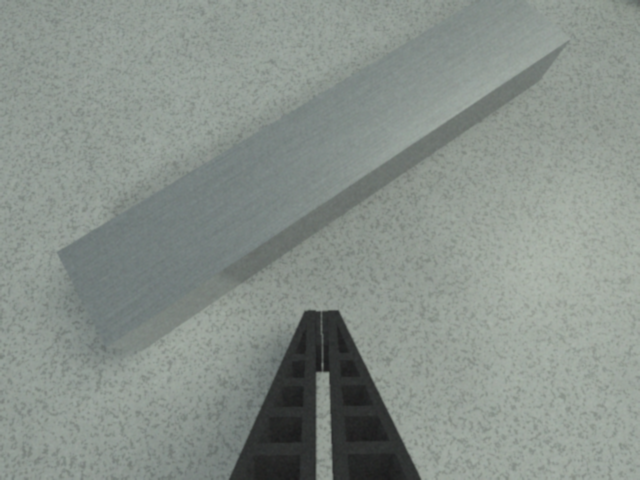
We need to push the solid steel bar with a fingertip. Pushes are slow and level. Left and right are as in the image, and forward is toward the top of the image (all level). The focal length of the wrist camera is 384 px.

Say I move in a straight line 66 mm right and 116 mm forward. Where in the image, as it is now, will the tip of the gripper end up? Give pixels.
[458, 78]

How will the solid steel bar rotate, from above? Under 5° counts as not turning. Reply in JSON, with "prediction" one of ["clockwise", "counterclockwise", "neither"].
{"prediction": "counterclockwise"}

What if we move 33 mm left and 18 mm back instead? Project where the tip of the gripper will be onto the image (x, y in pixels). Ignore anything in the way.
[232, 372]

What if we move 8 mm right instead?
[341, 323]
